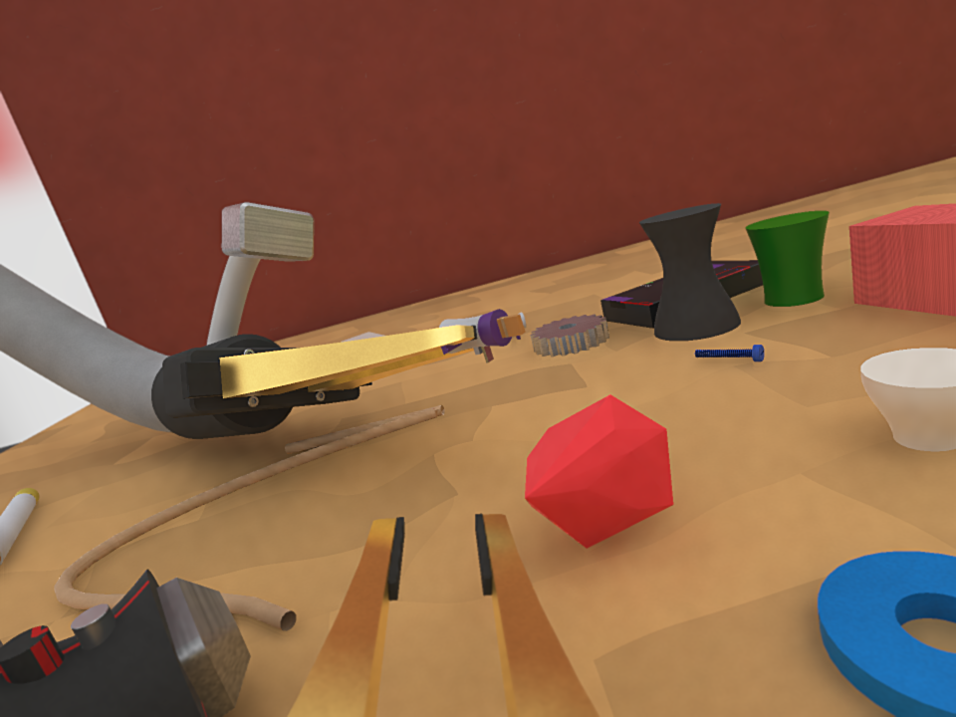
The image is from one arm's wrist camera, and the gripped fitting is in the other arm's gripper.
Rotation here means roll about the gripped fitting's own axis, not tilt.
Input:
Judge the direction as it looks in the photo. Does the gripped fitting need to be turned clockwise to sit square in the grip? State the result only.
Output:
yes
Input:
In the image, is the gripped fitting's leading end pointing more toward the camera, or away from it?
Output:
toward
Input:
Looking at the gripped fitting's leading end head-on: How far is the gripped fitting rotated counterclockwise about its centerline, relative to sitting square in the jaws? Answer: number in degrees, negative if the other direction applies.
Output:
+20
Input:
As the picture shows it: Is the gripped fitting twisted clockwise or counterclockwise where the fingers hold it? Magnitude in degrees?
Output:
20° counterclockwise
